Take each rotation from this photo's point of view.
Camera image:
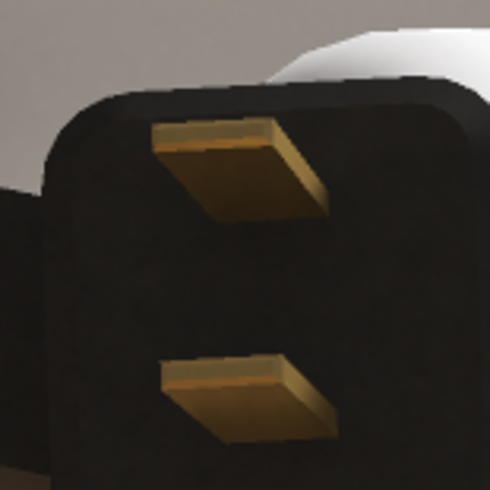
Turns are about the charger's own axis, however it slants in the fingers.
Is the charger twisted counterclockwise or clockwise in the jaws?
Counterclockwise
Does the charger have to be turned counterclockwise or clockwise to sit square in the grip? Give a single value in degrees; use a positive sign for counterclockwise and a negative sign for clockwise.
-15.9
